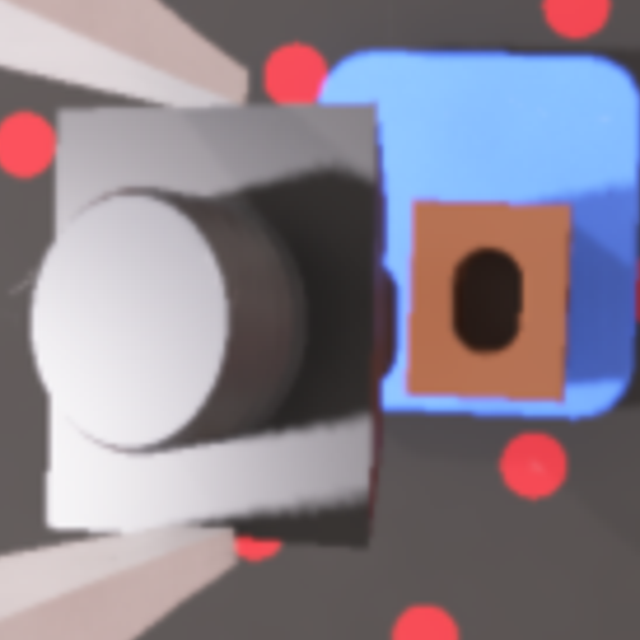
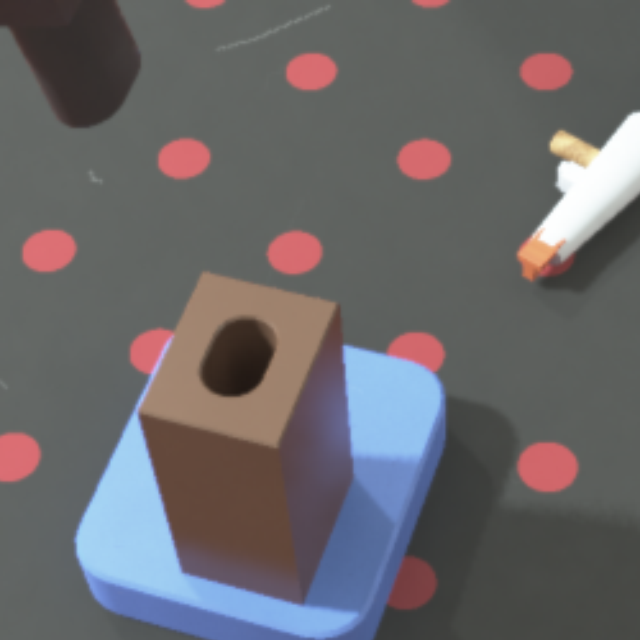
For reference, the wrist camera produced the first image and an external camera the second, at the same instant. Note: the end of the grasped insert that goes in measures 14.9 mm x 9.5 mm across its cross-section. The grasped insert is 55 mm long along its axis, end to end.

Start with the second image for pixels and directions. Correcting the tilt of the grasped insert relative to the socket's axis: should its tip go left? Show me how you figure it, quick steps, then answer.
Tip at (99, 88)
10 mm back along its center line: (67, 22)
If it were straight, that would be at (84, 24)
The difference has a component of 16.4 px left
At about 8.36 px/mm, that's 16.4 / 8.36 = 2.0 mm
Its tail end leans asin(2.0 / 10) = 12° that way, so its tip points right
=> Yes

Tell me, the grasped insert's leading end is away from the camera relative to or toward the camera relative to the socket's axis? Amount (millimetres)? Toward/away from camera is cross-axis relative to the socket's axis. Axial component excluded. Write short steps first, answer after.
Tip at (99, 88), socket at (239, 355)
Gap along the axis ≈ 54.2 mm
Pushed straight in, it lands at (164, 354)
Its miss has a component of 16.0 px away from the camera
Scale that way ≈ 5.18 px/mm
Offset = 16.0 / 5.18 = 3.1 mm
=> Away, 3.1 mm

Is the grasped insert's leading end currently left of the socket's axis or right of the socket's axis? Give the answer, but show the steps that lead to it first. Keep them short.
Tip at (99, 88), socket at (239, 355)
Gap along the axis ≈ 54.2 mm
Pushed straight in, it lands at (164, 354)
Its miss has a component of 73.6 px left
Scale that way ≈ 6.49 px/mm
Offset = 73.6 / 6.49 = 11.3 mm
=> Left

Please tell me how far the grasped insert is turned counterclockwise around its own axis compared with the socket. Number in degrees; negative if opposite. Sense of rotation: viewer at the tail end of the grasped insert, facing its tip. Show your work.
Across its tip, its midline runs from (69, 88) to (131, 88)
Matched to the socket, that would run from (69, 87) to (130, 88)
So it's rolled about 1° counterclockwise
=> 1

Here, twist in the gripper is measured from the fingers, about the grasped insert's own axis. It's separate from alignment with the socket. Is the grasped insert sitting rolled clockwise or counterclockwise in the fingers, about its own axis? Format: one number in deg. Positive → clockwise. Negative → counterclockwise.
0
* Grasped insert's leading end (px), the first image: (361, 322)
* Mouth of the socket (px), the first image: (487, 300)
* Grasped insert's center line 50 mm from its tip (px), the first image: (155, 320)
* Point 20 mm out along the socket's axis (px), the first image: (480, 300)
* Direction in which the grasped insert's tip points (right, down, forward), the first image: [0.34, 0.01, 0.94]
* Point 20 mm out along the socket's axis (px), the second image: (224, 269)
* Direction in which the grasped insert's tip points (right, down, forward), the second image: [0.27, 0.52, 0.81]
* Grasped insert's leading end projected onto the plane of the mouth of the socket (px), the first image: (408, 318)

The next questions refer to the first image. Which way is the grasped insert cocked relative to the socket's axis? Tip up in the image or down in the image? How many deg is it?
Down, 1°
